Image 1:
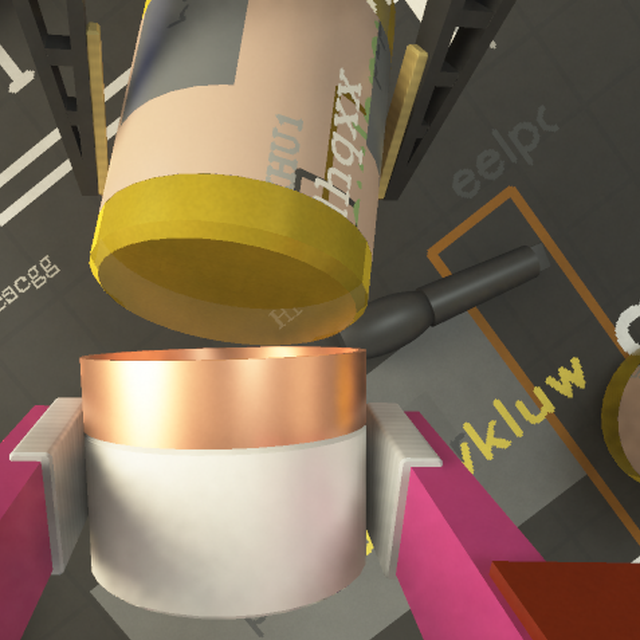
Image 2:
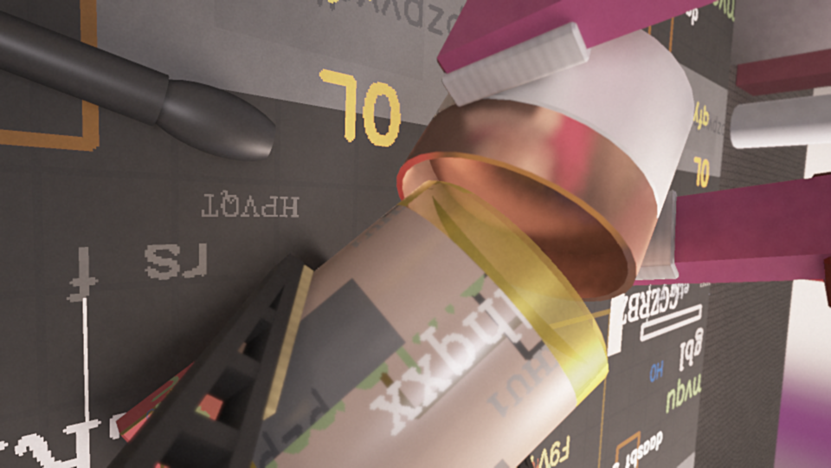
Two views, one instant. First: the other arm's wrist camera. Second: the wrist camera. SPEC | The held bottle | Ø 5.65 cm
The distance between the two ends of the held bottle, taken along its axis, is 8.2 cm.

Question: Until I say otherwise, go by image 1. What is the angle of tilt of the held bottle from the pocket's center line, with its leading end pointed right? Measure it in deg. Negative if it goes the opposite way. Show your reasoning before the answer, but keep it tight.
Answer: Leading end at [226, 302]
50 mm back along its center line: [259, 96]
If it were straight, that would be at [219, 43]
The difference has a component of 41.2 px right
At about 4.76 px/mm, that's 41.2 / 4.76 = 8.7 mm
Its rear end leans asin(8.7 / 50) = 10° that way, so its leading end points left
Answer: -10
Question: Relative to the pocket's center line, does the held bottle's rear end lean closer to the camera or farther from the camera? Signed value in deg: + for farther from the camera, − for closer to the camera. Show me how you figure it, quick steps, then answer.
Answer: If it were straight, the held bottle would be seen about 93° from end-on
It's seen about 112° from end-on
Its rear end leans 112 - 93 = 19° farther from the camera, so its leading end points closer to the camera
Answer: 19
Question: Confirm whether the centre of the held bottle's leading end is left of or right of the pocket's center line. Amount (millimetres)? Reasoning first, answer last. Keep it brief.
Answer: Leading end at [226, 302], pocket at [223, 352]
Gap along the axis ≈ 10.5 mm
Pushed straight in, it lands at [227, 353]
Its miss has a component of 4.1 px right
Scale that way ≈ 4.68 px/mm
Offset = 4.1 / 4.68 = 0.9 mm
Answer: 0.9 mm right
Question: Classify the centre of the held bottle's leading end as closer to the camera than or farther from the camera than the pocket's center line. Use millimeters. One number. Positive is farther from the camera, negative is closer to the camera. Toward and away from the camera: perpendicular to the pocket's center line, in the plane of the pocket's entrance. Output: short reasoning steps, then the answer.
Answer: Image 1: leading end at [226, 302], pocket at [223, 352]
Image 2: leading end at [508, 274], pocket at [504, 236]
Let g be the gap along the axis, d the offset away from image 1's camera, and s the offset to the right in image 1
s ≈ 0.9 mm
In image 1 it looks 10.2 mm out along the axis: 1.0 g + 0.04 d = 10.2
In image 2 it looks 4.6 mm across the axis (right is positive): -0.74 d - 0.67 s = 4.6
Solving: g = 10.5 mm, d = -7.0 mm
Answer: -7.0
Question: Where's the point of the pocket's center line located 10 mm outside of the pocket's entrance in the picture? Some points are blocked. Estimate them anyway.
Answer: [222, 306]
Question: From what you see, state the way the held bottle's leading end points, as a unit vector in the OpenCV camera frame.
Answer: [-0.15, 0.96, -0.22]
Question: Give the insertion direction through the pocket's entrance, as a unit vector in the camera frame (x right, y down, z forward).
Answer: [0.03, 0.99, 0.11]
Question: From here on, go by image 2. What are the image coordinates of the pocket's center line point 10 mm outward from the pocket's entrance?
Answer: [487, 270]
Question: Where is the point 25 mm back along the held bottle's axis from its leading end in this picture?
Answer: [425, 348]
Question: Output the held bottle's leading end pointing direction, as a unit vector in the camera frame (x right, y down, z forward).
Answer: [0.76, -0.63, 0.17]
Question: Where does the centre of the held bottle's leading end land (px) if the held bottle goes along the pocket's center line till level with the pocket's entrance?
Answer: [526, 236]
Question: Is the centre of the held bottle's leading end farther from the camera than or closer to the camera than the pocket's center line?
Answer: Closer
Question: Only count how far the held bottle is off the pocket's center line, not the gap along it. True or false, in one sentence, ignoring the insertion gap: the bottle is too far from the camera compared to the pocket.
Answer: False, it is not too far from the camera.
